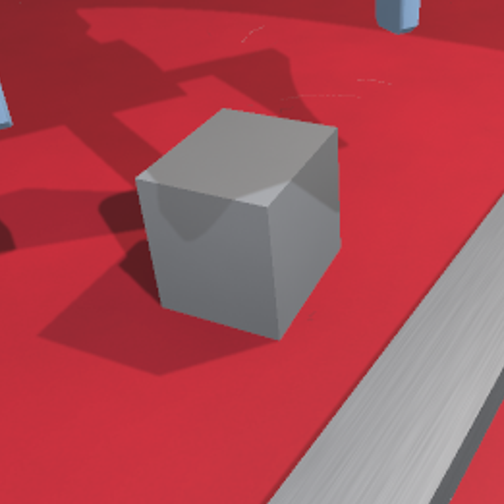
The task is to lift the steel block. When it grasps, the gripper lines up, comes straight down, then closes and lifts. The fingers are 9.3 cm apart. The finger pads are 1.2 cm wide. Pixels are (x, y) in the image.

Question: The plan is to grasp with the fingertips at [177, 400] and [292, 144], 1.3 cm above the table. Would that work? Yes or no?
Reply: Yes
